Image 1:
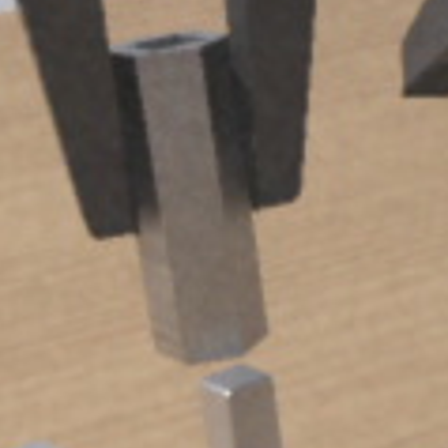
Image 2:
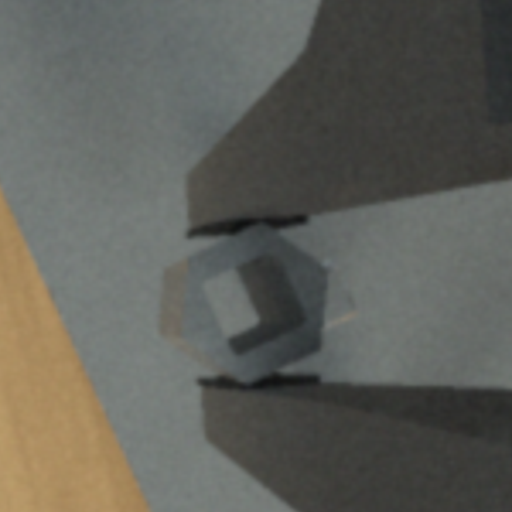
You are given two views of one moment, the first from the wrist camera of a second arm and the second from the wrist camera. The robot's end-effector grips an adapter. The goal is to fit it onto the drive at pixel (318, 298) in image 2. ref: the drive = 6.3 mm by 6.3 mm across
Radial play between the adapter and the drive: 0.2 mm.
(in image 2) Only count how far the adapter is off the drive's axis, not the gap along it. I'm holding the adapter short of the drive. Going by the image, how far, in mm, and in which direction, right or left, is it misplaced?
10 mm, left

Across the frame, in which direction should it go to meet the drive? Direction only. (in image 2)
right

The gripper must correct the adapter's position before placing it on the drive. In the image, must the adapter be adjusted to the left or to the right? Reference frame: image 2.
To the right

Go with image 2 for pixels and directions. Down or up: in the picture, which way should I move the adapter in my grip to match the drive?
up

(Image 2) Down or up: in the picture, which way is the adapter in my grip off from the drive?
down

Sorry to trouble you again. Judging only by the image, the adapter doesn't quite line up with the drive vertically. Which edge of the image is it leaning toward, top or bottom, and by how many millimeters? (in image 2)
Bottom, 1 mm
